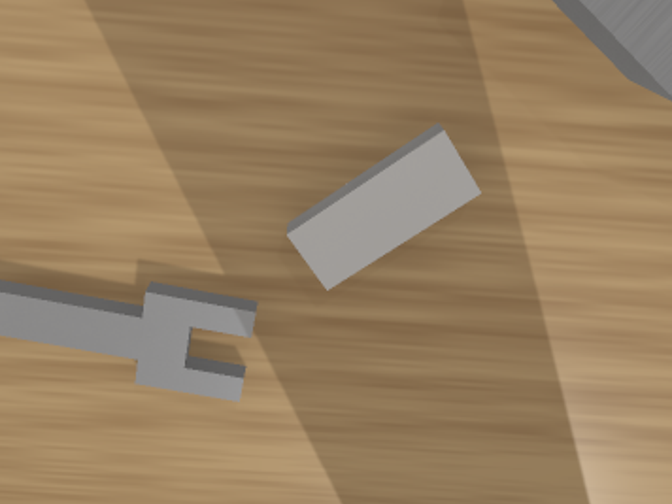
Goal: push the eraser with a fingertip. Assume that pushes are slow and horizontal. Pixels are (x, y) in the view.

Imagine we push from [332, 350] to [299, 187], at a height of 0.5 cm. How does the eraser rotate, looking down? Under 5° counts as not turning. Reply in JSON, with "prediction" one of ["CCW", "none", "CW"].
{"prediction": "CW"}

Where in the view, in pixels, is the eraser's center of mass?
[381, 208]

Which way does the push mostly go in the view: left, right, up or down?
up
